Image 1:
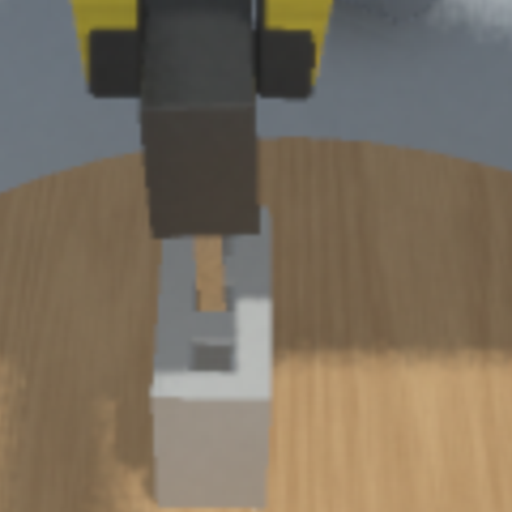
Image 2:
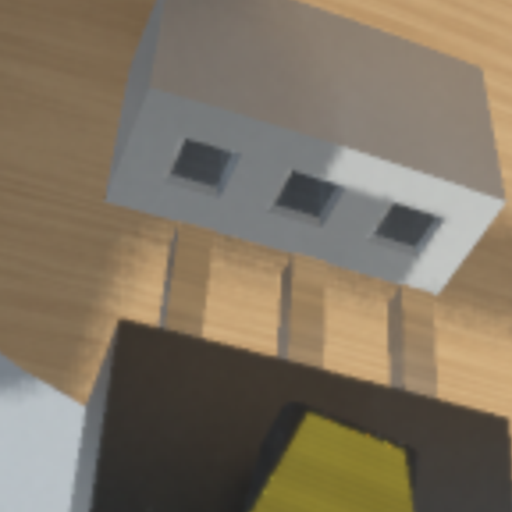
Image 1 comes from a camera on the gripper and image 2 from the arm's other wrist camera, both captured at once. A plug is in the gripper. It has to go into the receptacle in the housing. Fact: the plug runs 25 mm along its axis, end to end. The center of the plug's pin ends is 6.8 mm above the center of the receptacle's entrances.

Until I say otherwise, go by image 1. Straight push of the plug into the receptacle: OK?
Not yet. Tilt the plug's tail end 3° to the right, pivoting on its leading end. Then slide it straight in.

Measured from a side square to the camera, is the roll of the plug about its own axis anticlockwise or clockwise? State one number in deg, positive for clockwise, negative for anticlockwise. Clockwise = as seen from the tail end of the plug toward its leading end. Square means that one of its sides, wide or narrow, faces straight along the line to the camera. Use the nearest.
+2

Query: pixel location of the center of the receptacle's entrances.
[214, 295]

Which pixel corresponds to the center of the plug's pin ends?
[212, 244]

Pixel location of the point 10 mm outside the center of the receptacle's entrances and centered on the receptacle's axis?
[215, 219]

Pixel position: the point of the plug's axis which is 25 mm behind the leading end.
[198, 22]

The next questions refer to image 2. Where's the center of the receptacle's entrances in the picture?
[305, 198]

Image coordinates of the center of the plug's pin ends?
[304, 267]

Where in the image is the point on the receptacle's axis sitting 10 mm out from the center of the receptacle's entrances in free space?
[305, 300]

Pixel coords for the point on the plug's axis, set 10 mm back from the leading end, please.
[298, 385]

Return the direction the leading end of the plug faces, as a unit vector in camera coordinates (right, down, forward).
[-0.01, -0.85, 0.53]

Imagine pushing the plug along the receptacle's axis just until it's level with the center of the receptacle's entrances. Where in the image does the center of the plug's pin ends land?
[304, 201]

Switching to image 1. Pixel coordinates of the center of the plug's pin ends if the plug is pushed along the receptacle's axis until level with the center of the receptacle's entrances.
[212, 295]
